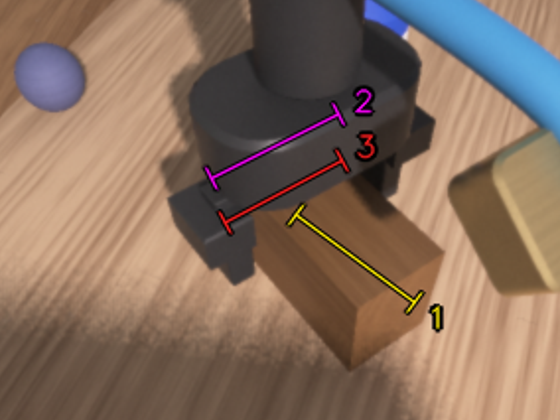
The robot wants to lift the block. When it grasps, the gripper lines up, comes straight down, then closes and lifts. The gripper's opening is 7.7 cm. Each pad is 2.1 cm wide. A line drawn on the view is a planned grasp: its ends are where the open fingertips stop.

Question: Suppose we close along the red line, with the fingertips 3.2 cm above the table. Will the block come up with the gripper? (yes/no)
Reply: yes
